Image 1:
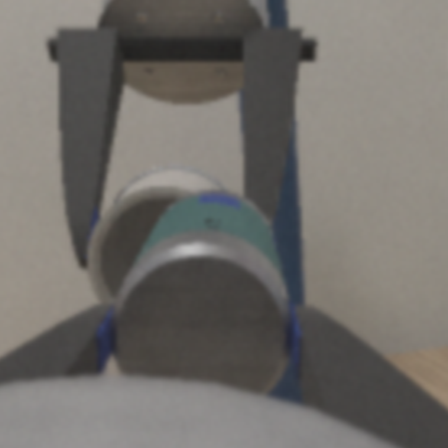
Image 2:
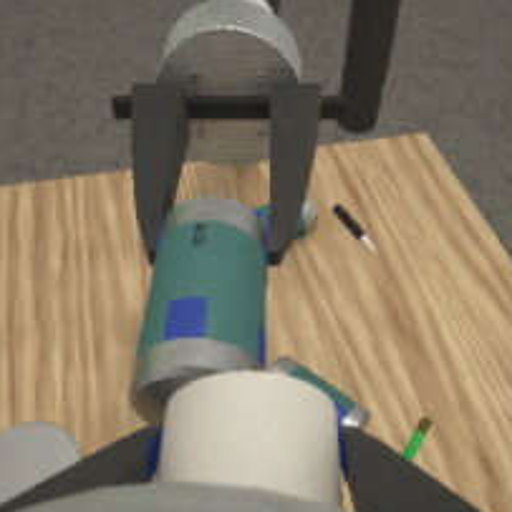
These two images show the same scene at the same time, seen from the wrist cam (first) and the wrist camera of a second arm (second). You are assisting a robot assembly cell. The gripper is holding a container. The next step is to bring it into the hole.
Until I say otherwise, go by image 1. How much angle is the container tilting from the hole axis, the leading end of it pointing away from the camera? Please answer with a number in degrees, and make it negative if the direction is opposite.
0
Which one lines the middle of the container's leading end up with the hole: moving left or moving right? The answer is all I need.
left
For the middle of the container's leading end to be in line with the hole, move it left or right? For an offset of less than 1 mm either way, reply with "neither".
left
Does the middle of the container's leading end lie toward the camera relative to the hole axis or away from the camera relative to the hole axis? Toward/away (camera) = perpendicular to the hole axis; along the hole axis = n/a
toward
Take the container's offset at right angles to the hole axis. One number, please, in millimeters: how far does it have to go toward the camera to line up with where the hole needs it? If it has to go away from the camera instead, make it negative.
-10 mm
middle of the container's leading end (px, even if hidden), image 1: (213, 249)
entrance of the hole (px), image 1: (164, 263)
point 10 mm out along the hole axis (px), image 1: (161, 271)
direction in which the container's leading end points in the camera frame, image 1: [0.01, -0.16, 0.99]
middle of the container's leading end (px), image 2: (196, 409)
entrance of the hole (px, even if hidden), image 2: (251, 418)
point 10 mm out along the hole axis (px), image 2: (252, 391)
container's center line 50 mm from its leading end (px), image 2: (209, 291)
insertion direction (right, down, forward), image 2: [0.00, 0.78, -0.62]
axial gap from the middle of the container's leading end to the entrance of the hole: 0.000 m
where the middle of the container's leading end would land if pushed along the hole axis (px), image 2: (196, 410)
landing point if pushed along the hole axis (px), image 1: (213, 248)
